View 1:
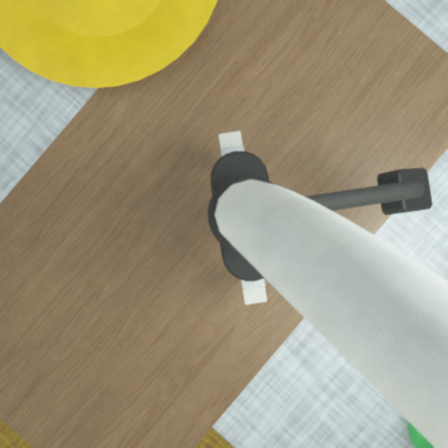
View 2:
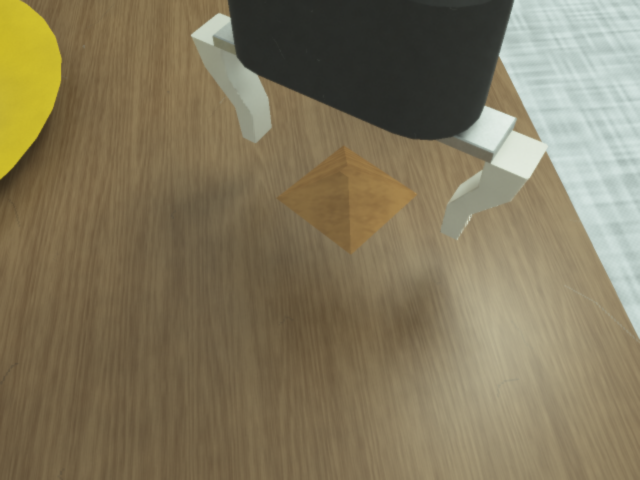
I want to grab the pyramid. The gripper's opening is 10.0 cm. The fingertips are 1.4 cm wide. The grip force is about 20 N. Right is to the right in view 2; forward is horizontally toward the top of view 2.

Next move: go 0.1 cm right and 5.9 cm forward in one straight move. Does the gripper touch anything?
No.
